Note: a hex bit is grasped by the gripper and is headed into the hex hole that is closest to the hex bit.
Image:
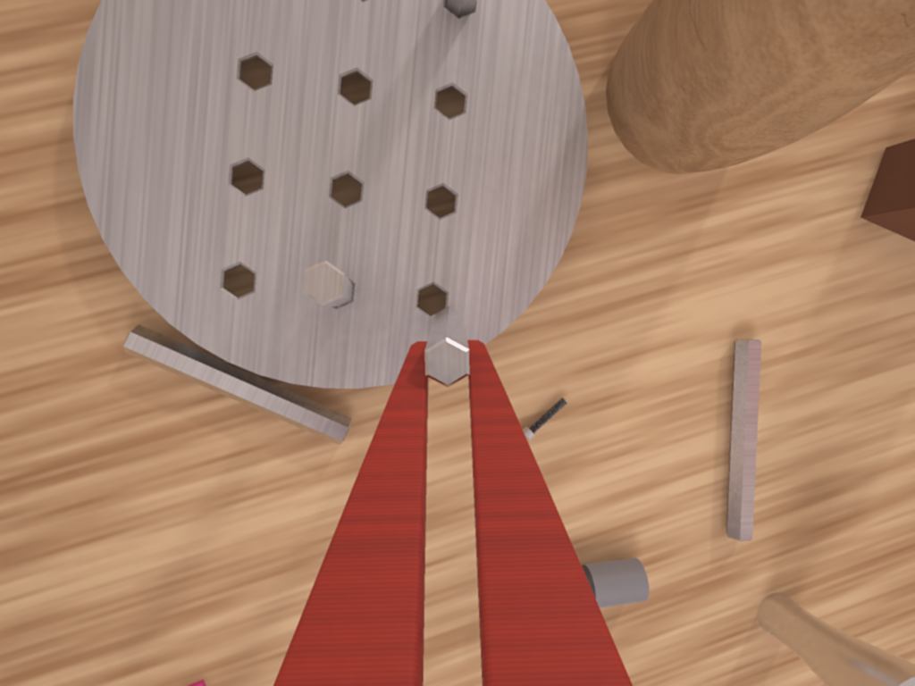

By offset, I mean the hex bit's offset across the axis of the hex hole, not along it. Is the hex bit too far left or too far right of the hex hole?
right

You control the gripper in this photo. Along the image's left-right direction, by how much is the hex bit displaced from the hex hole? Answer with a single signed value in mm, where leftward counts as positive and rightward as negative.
-4.5 mm

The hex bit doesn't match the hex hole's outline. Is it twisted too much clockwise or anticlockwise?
anticlockwise

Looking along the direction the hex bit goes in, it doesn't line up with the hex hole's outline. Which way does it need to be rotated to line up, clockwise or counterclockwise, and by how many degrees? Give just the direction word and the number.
clockwise 7

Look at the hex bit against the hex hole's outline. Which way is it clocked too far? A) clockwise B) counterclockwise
B

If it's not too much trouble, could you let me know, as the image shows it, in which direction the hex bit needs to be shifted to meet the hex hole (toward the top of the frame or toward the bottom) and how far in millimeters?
Toward the top of the frame, 6.5 mm

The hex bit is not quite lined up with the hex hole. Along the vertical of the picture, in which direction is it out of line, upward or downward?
Downward

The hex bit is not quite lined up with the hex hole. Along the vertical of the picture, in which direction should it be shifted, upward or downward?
Upward

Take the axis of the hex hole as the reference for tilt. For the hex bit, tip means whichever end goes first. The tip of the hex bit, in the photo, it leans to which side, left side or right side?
right

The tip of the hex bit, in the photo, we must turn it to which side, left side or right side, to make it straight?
left

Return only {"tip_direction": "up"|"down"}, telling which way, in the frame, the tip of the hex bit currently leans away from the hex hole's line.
{"tip_direction": "up"}
